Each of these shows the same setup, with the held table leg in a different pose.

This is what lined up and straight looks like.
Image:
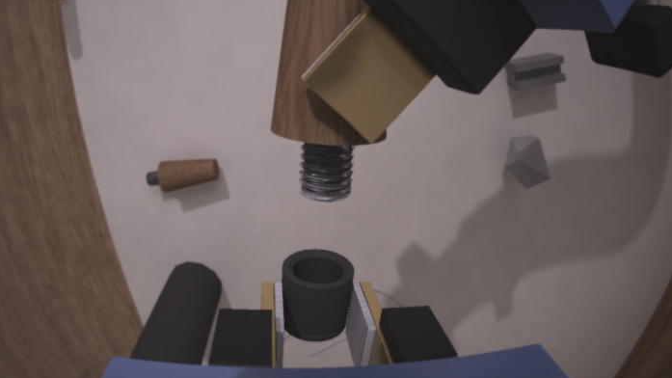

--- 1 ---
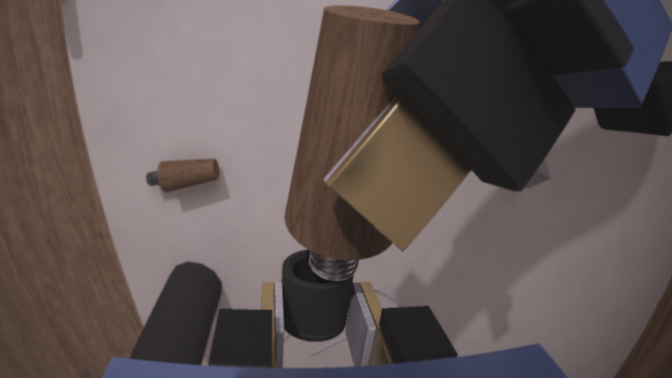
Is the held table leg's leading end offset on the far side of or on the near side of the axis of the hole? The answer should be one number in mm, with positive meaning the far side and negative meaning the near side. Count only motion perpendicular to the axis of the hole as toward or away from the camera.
-2
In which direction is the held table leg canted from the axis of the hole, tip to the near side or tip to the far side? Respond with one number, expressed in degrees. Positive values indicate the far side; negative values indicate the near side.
14
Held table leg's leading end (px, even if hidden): (333, 263)
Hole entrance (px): (318, 266)
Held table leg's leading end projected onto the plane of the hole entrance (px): (332, 271)
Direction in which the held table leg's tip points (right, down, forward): [-0.03, 0.80, 0.60]

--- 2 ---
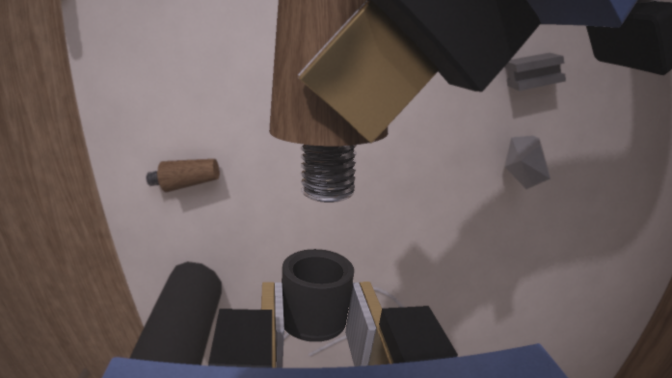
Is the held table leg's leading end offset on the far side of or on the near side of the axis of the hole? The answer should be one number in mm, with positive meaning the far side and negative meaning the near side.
-2
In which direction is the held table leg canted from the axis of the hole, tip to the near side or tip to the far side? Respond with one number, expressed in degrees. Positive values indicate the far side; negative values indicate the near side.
2
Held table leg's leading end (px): (327, 192)
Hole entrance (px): (318, 266)
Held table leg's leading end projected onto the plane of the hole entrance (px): (321, 270)
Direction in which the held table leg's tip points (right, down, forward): [0.03, 0.92, 0.40]

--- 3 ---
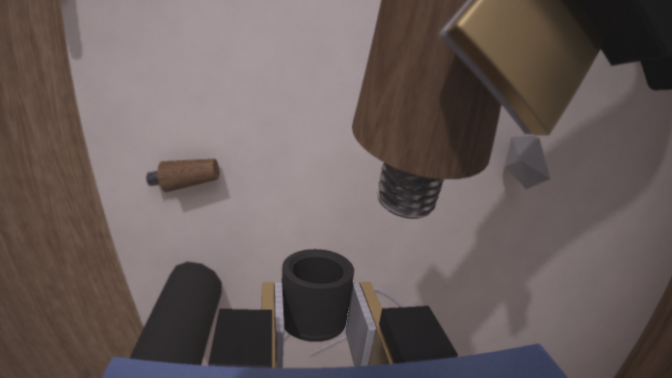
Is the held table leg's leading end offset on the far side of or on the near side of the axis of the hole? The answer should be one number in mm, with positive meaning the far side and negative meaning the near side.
-14
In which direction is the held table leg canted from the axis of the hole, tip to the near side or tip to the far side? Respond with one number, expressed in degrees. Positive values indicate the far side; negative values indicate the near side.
17
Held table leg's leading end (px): (405, 199)
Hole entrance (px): (318, 266)
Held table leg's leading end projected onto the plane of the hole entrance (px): (386, 301)
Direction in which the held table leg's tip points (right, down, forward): [-0.01, 0.77, 0.63]

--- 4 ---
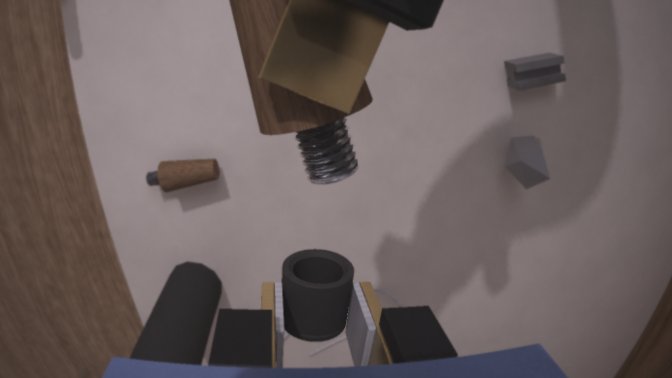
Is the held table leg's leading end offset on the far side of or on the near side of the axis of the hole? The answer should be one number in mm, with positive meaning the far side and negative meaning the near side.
1
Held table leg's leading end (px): (333, 173)
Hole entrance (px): (318, 266)
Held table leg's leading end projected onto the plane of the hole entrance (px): (325, 266)
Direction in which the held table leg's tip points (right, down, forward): [0.31, 0.88, 0.36]

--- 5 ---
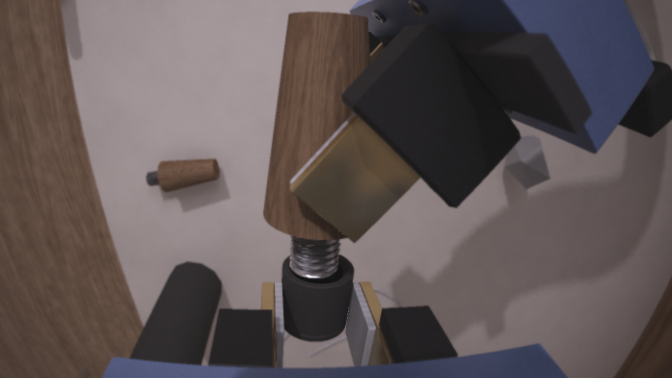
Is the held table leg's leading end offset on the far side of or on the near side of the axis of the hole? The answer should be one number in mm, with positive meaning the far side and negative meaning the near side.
-2
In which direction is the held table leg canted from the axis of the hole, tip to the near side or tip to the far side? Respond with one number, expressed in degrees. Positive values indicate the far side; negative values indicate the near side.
0
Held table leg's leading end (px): (313, 266)
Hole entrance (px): (318, 266)
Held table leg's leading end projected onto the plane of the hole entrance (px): (313, 268)
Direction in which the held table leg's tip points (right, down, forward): [-0.02, 0.93, 0.38]

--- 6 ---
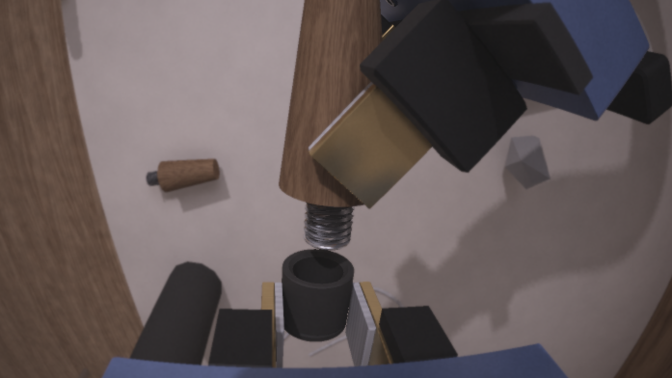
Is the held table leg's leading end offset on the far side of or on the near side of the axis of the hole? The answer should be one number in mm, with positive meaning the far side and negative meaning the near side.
5
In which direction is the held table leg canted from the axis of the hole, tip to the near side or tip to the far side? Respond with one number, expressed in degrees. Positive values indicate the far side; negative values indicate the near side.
0
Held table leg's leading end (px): (326, 239)
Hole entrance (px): (318, 266)
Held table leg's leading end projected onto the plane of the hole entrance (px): (324, 259)
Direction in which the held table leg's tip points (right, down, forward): [-0.03, 0.93, 0.37]

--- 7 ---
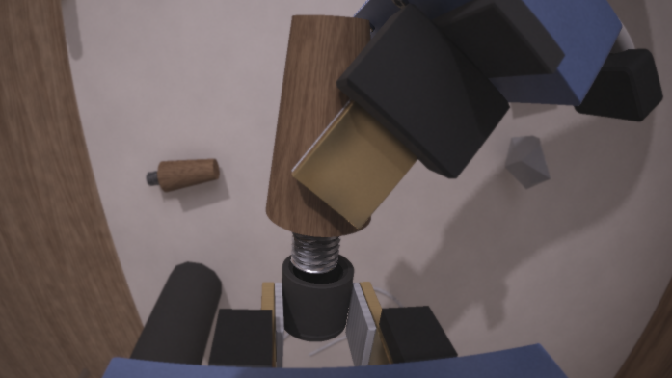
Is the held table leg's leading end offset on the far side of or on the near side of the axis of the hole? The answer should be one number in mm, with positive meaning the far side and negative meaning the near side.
2
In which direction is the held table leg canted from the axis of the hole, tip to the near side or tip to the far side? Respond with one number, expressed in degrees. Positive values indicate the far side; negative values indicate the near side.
1
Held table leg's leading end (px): (314, 261)
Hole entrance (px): (318, 266)
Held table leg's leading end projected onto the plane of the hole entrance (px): (314, 262)
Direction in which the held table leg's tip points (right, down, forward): [-0.03, 0.92, 0.40]
